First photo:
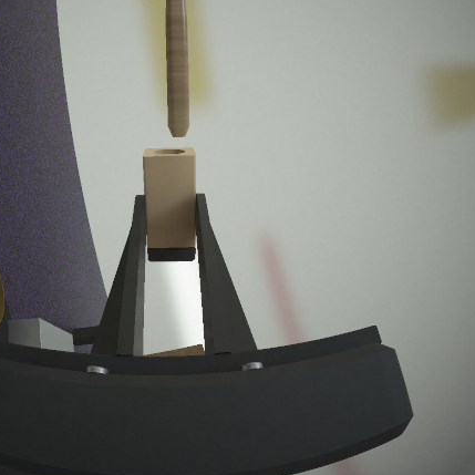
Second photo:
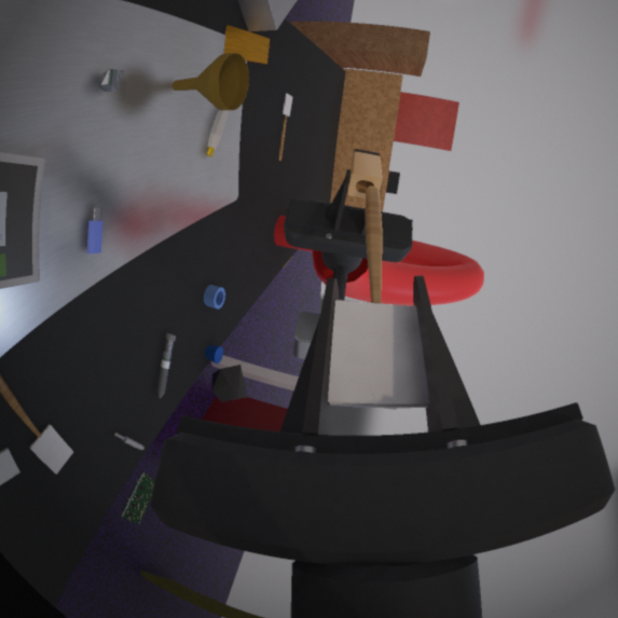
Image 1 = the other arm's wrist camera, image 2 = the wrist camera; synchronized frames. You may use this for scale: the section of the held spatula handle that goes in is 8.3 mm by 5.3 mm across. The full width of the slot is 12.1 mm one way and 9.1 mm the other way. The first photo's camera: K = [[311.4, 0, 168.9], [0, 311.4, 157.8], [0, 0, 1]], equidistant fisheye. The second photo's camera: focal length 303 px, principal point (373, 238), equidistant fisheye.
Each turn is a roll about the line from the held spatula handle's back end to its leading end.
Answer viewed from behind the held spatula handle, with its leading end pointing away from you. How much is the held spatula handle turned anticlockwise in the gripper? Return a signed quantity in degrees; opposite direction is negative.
-10
